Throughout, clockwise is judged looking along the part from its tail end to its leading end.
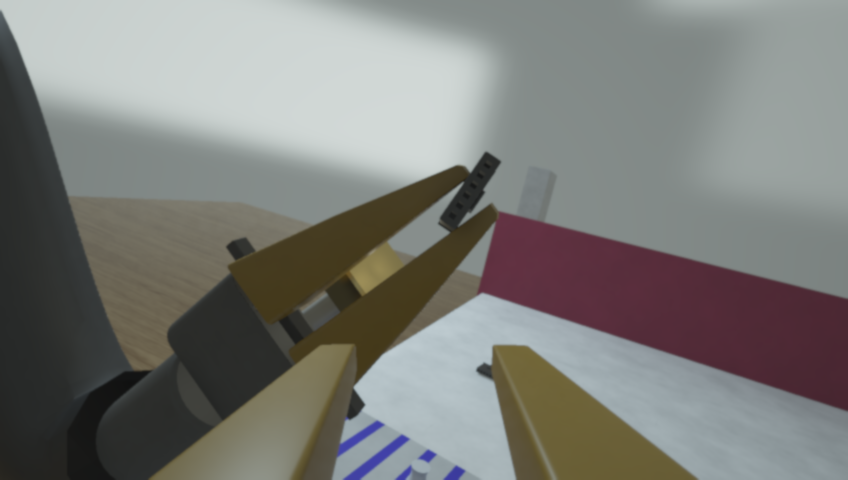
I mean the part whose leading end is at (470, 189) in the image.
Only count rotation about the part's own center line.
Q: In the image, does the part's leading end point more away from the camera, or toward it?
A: toward

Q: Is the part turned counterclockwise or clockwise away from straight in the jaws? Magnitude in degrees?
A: 19° clockwise
